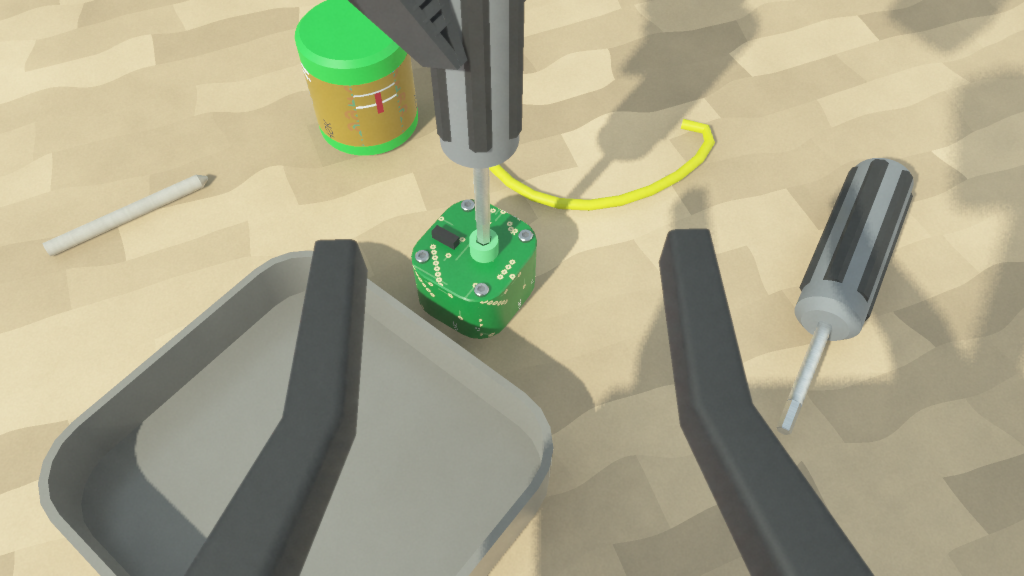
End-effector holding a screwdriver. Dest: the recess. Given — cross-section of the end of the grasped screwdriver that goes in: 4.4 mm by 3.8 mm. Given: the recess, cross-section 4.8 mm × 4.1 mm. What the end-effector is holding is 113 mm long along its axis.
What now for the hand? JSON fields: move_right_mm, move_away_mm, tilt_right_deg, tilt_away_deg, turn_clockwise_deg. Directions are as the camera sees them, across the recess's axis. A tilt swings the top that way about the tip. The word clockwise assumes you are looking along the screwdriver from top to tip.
{"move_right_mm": -0.1, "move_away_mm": 0.1, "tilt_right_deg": 0, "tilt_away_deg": 0, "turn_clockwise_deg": 0}
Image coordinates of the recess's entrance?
(483, 239)
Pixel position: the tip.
(483, 239)
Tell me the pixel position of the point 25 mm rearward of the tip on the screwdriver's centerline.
(481, 185)
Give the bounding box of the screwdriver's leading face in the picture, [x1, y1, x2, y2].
[477, 233, 490, 244]
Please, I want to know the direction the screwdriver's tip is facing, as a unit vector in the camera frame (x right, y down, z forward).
[0.00, 0.55, 0.84]
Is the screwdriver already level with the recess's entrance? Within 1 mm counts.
yes
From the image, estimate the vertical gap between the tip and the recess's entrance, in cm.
0.0
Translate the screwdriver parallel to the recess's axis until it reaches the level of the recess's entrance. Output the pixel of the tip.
(483, 239)
